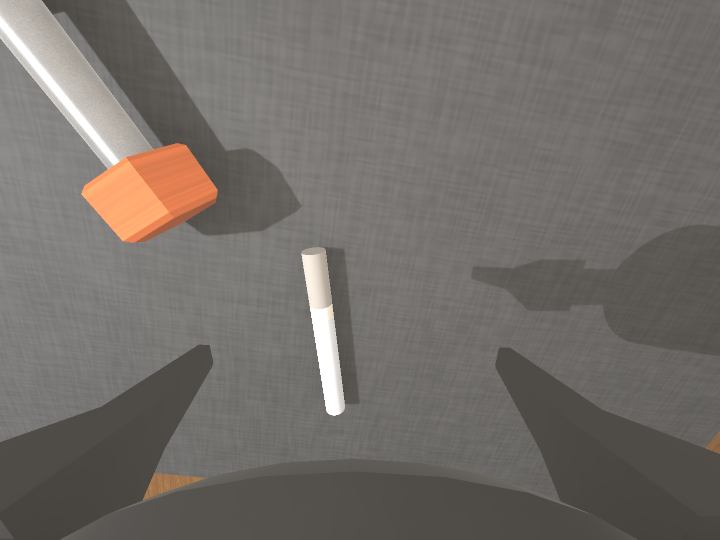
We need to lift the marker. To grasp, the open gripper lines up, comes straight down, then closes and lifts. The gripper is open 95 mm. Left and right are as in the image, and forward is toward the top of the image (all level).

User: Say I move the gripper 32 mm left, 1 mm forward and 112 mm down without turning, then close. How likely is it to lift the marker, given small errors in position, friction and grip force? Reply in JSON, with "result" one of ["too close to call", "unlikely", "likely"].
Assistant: {"result": "likely"}

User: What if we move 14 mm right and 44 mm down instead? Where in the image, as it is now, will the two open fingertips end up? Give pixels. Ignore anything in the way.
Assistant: (284, 293) and (485, 295)

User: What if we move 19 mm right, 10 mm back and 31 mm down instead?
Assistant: (291, 327) and (505, 329)

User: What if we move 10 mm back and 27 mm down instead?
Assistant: (245, 333) and (465, 335)

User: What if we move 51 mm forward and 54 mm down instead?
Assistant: (246, 177) and (463, 180)

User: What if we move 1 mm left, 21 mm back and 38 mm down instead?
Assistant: (254, 339) and (452, 341)

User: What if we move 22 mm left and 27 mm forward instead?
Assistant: (120, 280) and (439, 284)

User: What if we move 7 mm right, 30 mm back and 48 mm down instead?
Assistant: (277, 342) and (459, 343)

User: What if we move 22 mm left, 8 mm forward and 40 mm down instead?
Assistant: (199, 281) and (411, 283)
